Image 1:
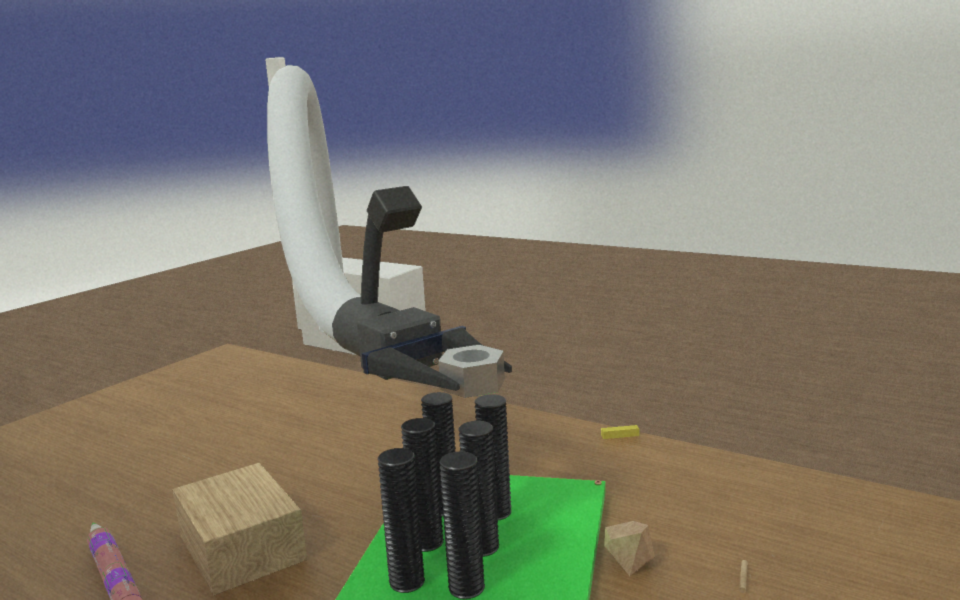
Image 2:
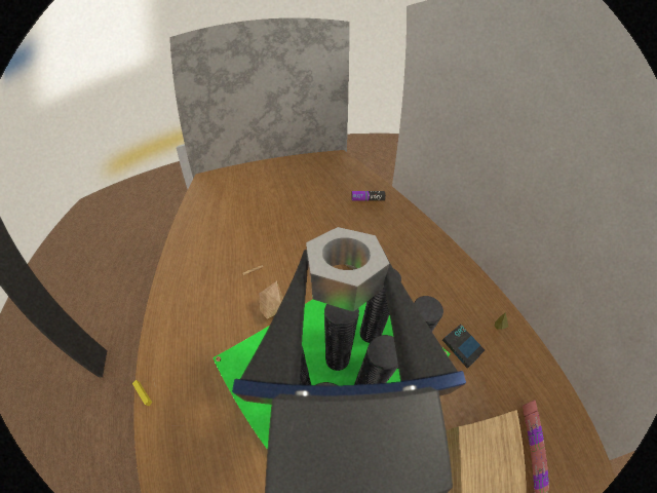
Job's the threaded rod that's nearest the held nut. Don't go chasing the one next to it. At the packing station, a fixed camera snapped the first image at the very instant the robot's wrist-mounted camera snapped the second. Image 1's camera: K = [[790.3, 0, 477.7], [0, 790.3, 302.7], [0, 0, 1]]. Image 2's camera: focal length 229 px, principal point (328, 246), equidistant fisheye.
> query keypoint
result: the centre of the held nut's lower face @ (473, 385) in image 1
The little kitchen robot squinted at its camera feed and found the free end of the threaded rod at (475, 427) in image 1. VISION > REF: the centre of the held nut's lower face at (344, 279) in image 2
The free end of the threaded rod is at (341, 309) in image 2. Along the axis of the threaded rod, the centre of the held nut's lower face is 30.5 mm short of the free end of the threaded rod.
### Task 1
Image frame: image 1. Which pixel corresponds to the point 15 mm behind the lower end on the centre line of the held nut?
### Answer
(471, 363)
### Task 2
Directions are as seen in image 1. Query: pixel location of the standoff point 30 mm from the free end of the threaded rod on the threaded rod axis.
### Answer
(473, 385)
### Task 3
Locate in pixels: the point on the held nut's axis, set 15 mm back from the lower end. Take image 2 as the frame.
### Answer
(345, 260)
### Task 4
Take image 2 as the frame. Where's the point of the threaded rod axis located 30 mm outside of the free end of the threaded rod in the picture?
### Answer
(344, 280)
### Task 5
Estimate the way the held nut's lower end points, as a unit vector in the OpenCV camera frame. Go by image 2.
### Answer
[0.00, 0.76, 0.65]
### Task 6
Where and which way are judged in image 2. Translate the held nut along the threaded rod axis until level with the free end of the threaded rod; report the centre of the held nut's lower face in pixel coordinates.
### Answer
(341, 309)
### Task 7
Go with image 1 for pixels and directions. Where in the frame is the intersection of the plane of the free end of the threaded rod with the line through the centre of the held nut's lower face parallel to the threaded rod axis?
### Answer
(475, 427)
